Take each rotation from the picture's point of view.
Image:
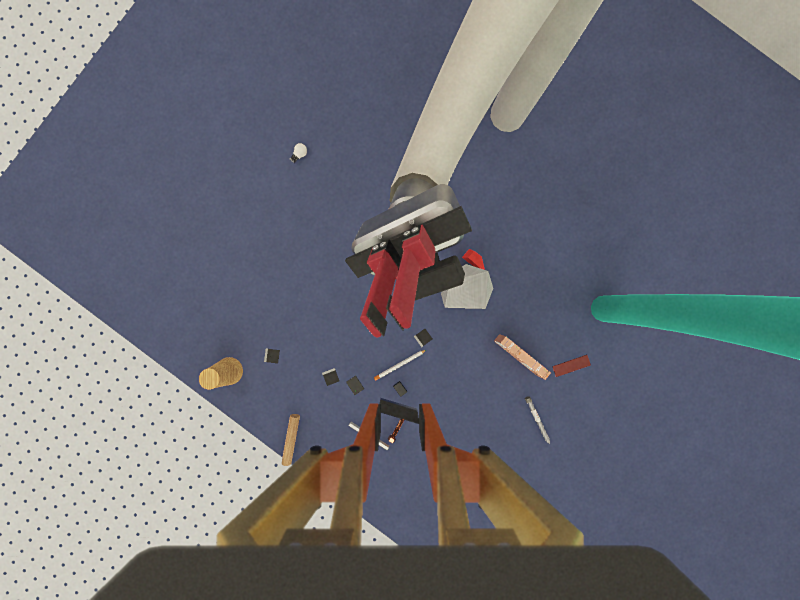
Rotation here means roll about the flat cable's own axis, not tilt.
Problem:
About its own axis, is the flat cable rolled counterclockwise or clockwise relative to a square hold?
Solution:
clockwise
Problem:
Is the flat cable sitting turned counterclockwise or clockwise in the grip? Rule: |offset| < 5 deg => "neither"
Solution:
clockwise
